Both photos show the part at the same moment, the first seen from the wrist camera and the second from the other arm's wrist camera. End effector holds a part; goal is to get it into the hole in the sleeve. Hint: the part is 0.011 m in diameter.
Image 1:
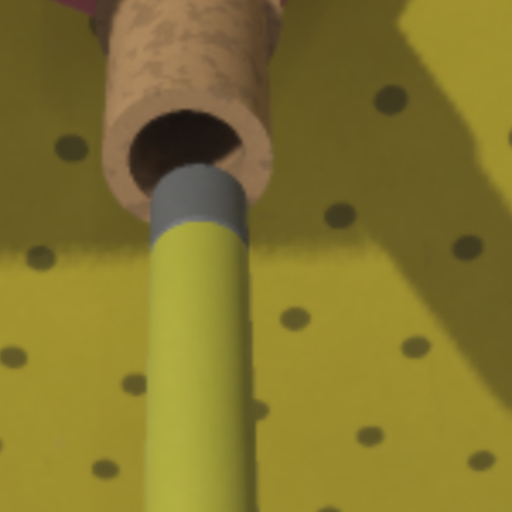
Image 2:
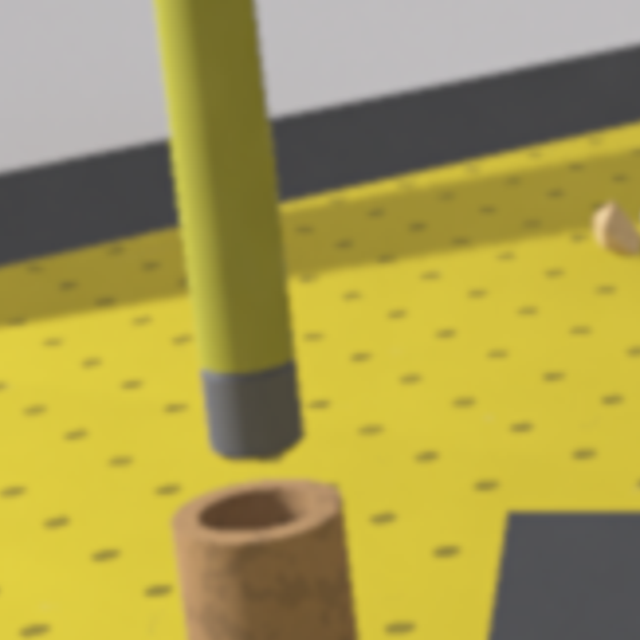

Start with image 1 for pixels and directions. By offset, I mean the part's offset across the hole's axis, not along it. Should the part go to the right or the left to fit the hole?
It should go to the left.

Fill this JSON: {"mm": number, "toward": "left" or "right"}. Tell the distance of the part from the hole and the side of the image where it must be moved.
{"mm": 1, "toward": "left"}

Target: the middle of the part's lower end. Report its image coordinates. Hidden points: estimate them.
[199, 199]

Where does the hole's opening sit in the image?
[187, 161]

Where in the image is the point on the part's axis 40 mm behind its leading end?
[201, 447]

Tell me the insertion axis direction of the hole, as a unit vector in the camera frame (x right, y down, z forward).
[0.00, -0.78, 0.63]

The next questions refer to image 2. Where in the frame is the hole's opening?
[257, 509]

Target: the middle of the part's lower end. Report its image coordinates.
[258, 448]

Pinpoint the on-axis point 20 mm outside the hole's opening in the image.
[236, 347]

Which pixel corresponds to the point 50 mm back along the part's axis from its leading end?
[207, 25]

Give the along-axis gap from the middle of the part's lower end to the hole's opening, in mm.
7 mm

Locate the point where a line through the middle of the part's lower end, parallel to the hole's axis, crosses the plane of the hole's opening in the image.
[266, 505]

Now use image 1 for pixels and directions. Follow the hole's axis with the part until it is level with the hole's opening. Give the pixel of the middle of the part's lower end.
[199, 161]
